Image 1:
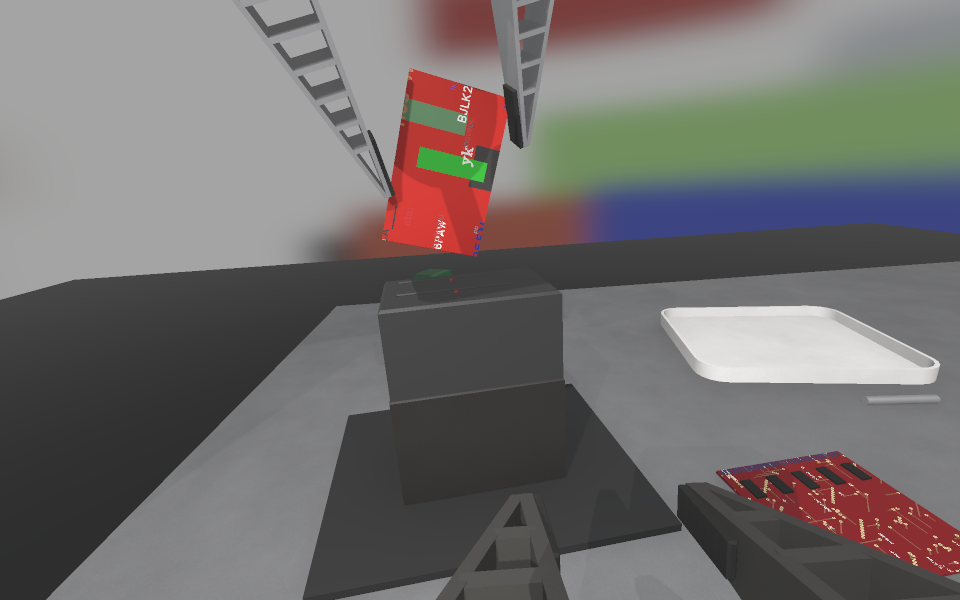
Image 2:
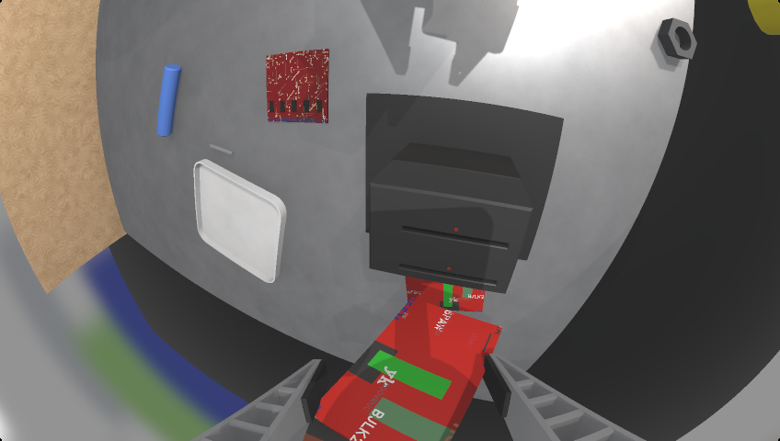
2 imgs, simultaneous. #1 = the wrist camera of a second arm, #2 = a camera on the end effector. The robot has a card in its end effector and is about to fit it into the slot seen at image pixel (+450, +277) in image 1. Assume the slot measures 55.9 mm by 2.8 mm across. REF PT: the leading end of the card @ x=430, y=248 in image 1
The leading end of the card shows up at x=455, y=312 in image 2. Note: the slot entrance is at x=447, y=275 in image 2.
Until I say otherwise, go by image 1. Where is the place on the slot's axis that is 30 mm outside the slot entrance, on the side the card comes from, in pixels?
x=445, y=221
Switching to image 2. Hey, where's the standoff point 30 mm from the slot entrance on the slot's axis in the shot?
x=440, y=313
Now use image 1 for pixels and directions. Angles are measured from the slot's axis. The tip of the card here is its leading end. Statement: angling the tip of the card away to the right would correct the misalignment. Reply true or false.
true
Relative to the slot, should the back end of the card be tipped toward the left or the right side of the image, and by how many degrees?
Toward the left side, 16 degrees
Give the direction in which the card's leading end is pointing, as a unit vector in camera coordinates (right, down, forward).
[-0.21, 0.95, 0.23]
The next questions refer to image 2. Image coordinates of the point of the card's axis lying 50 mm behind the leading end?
x=410, y=383
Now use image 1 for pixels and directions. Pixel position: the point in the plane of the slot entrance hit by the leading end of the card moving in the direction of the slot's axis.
x=433, y=274
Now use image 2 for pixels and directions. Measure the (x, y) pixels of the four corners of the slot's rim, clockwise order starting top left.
x=399, y=263, x=496, y=281, x=495, y=285, x=398, y=267
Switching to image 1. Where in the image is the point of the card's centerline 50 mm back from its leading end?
x=448, y=156
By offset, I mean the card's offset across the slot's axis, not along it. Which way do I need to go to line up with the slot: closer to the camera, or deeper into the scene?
Closer to the camera.
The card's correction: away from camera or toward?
Toward the camera.
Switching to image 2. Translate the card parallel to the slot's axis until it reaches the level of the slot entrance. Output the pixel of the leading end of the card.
x=458, y=295
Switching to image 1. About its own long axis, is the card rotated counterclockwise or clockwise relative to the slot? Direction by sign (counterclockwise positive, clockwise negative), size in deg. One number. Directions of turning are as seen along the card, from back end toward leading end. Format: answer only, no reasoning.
5
